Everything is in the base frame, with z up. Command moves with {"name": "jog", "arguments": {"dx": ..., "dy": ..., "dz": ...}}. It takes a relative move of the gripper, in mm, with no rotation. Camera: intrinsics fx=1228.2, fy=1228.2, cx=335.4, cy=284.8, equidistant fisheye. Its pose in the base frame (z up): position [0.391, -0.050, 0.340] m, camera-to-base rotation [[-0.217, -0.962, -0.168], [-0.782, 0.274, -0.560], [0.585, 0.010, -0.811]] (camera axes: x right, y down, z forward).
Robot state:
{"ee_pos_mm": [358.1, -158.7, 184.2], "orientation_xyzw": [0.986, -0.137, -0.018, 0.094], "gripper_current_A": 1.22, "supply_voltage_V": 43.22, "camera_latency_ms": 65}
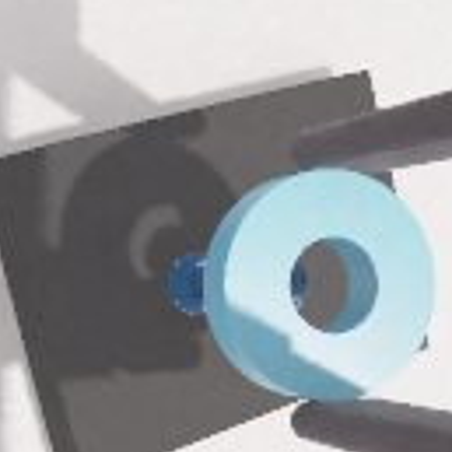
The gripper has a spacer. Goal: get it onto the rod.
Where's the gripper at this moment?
[358.1, -158.7, 184.2]

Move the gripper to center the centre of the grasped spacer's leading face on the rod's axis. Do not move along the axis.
{"name": "jog", "arguments": {"dx": 0.0, "dy": 0.0, "dz": 0.0}}
